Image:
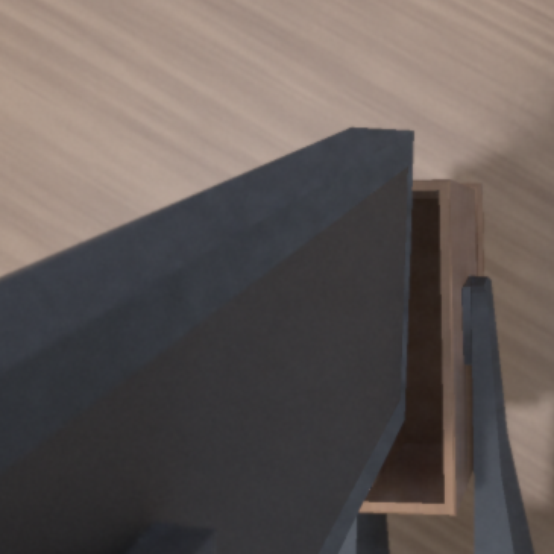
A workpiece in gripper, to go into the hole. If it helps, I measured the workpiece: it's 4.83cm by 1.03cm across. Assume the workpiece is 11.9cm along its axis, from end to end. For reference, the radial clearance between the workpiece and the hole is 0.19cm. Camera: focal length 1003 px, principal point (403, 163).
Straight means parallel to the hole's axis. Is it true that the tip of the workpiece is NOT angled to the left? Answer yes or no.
yes

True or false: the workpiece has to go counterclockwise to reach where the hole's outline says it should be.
True.

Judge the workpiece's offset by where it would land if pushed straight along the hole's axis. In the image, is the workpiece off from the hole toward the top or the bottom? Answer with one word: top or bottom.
top

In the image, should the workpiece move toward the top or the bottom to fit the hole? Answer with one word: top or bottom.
bottom

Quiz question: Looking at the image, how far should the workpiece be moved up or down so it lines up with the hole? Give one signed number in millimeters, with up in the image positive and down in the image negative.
-12.1 mm

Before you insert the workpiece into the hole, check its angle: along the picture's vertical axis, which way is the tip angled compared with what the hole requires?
Up

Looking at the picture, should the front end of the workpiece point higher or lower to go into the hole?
lower

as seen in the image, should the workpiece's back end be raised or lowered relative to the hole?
it should be raised.

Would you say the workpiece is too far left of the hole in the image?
Yes
